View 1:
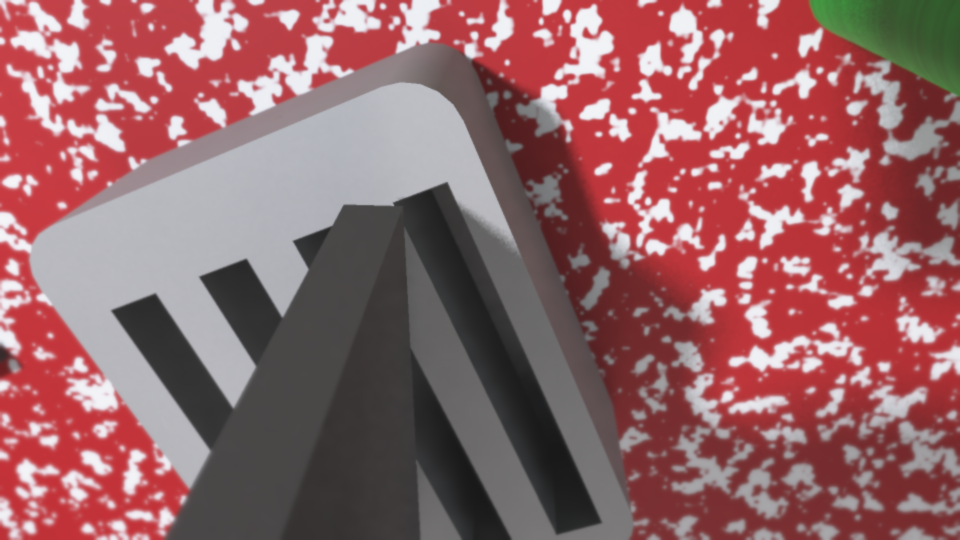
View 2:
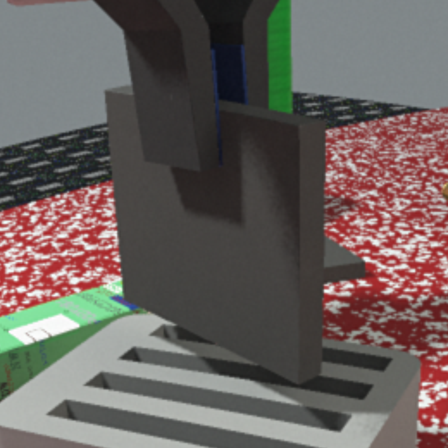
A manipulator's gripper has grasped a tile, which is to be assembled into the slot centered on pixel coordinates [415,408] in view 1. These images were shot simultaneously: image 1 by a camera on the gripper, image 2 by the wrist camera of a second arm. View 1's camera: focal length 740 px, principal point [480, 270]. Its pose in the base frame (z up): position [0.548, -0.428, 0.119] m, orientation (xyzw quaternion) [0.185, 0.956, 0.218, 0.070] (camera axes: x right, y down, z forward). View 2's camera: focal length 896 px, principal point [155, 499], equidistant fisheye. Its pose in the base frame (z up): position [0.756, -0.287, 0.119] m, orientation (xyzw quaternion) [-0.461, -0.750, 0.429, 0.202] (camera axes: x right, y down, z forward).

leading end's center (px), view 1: [388, 409]
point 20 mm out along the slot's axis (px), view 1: [394, 505]
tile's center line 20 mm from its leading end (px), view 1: [359, 525]
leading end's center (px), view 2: [213, 333]
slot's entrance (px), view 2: [240, 370]
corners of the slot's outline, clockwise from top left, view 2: [117, 359], [133, 346], [374, 384], [363, 400]
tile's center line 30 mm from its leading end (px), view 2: [208, 209]
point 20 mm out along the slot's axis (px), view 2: [235, 289]
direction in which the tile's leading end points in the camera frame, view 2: [0.07, 0.80, 0.59]
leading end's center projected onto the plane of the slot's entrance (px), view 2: [215, 366]
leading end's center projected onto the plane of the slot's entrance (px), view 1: [398, 375]
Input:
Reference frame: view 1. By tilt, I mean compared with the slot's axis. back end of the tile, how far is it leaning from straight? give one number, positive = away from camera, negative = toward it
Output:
+3°
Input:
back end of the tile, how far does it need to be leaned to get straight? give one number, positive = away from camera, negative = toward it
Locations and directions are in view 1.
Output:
-3°
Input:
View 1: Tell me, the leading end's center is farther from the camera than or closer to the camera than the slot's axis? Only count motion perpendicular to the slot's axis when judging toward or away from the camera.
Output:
closer
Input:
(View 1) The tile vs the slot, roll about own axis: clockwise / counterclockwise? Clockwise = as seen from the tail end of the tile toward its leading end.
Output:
clockwise
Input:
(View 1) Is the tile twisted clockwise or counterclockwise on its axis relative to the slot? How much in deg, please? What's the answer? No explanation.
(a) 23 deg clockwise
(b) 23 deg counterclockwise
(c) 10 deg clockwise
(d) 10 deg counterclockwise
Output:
a
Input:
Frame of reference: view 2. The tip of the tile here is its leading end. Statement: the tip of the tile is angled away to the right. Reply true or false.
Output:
false
